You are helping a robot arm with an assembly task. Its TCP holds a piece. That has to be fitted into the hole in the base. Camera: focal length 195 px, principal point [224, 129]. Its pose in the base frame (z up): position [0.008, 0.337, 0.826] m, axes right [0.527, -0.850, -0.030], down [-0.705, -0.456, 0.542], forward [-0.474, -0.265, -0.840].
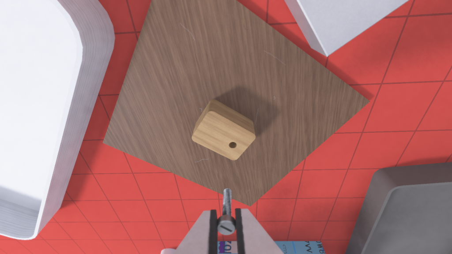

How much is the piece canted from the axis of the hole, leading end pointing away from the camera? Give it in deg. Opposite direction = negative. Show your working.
Leading end at [227, 191]
20 mm back along its center line: [226, 224]
If it were straight, that would be at [226, 231]
The difference has a component of 5.5 px closer to the camera
At about 1.41 px/mm, that's 5.5 / 1.41 = 3.9 mm
Its rear end leans asin(3.9 / 20) = 11° that way, so its leading end points farther from the camera
Final answer: 11
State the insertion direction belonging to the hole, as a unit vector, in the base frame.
[0.00, 0.00, -1.00]
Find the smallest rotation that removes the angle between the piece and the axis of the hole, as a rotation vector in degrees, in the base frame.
[6, -9, 0]
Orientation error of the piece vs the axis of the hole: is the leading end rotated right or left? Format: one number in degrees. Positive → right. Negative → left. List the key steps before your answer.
Leading end at [227, 191]
20 mm back along its center line: [226, 224]
If it were straight, that would be at [226, 231]
The difference has a component of 0.3 px left
At about 2.5 px/mm, that's 0.3 / 2.5 = 0.1 mm
Its rear end leans asin(0.1 / 20) = 0° that way
Final answer: 0
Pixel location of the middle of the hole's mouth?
[232, 145]
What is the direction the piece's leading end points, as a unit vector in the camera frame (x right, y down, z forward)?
[0.04, -0.37, 0.93]
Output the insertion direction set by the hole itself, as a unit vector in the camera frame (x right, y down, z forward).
[0.03, -0.54, 0.84]
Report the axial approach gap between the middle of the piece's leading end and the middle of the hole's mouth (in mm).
37.2
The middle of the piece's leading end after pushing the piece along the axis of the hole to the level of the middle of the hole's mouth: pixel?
[228, 145]
